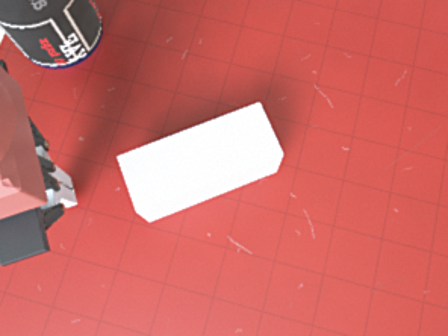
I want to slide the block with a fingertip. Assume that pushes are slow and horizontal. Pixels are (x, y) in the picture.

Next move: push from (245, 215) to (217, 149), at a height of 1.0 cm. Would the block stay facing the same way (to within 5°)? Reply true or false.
false
